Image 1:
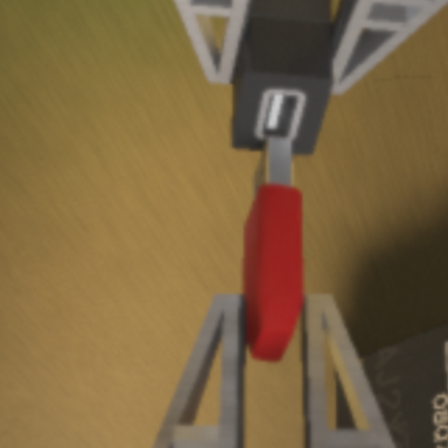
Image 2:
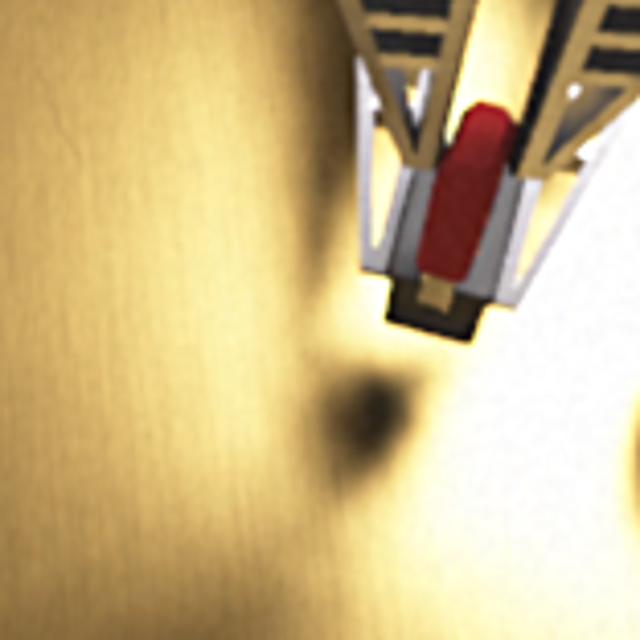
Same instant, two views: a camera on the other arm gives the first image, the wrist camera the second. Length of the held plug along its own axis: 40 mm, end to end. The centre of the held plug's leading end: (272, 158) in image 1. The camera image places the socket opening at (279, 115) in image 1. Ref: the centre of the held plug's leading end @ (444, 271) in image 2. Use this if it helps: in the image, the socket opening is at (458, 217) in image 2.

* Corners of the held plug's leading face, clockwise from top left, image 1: (267, 135), (292, 139), (276, 179), (253, 175)
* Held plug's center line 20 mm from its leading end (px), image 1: (271, 245)
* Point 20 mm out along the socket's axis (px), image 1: (278, 208)
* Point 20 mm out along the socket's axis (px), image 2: (473, 161)
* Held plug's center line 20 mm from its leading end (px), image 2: (461, 208)
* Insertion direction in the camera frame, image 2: [0.09, 0.38, 0.92]
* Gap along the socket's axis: 2.3 mm
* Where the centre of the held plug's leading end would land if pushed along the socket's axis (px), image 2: (443, 277)
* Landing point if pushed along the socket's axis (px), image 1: (272, 148)
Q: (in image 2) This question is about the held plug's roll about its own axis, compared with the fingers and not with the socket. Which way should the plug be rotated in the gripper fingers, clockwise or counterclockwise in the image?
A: Counterclockwise
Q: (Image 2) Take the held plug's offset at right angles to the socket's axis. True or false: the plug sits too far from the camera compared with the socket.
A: False
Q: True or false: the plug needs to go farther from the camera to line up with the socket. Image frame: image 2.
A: True
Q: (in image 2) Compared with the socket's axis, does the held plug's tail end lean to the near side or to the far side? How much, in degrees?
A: 4.8° to the far side
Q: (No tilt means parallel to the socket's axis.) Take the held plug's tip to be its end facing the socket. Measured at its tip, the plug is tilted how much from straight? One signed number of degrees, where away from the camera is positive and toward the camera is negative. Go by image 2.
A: -4.8°
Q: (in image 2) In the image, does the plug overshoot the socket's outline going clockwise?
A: Yes.
